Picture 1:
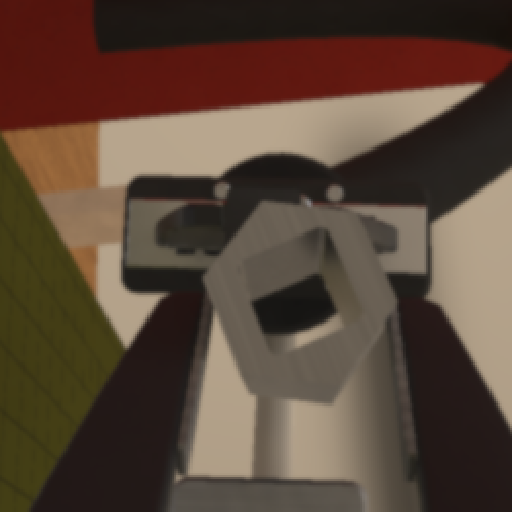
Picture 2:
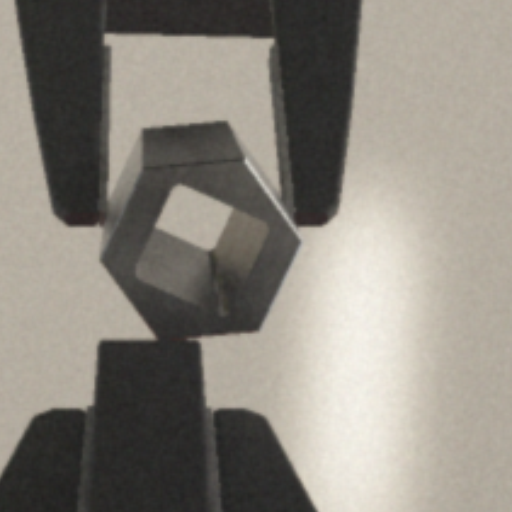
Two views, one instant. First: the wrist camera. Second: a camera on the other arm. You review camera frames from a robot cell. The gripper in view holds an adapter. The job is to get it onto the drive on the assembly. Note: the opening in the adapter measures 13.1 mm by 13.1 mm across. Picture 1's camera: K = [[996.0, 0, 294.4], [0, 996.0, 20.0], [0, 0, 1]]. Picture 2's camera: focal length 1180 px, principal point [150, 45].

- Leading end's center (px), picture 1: [299, 326]
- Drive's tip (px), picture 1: [263, 227]
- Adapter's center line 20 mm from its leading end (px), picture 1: [299, 305]
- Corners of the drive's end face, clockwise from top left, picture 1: [227, 188], [301, 189], [299, 266], [223, 264]
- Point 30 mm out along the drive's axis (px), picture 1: [256, 219]
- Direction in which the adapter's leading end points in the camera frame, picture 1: [0.00, 0.43, 0.90]
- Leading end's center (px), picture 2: [201, 250]
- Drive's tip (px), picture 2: [149, 384]
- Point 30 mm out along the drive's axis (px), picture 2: [149, 272]
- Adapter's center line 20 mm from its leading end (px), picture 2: [194, 214]
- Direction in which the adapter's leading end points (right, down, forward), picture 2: [0.01, 0.08, -1.00]
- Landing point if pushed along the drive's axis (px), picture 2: [203, 270]
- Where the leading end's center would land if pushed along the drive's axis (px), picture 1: [298, 324]
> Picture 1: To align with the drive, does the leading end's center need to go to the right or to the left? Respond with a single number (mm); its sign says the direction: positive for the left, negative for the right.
6
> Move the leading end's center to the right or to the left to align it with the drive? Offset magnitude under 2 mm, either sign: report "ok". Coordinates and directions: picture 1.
Left
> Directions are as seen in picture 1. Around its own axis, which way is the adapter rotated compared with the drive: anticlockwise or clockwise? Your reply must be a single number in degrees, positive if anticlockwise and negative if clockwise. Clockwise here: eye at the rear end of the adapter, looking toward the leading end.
25
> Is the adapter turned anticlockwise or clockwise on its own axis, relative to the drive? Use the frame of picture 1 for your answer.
Anticlockwise
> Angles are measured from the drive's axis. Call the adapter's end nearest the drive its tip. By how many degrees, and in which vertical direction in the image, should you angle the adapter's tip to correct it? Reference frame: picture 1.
11° up
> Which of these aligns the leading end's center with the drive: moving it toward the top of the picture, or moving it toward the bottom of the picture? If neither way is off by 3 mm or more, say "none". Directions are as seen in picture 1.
Up
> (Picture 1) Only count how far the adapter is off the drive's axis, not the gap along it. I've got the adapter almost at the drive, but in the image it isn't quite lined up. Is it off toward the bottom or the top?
bottom
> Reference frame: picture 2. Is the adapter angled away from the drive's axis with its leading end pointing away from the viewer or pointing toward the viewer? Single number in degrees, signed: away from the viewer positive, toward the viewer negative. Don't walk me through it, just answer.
-11
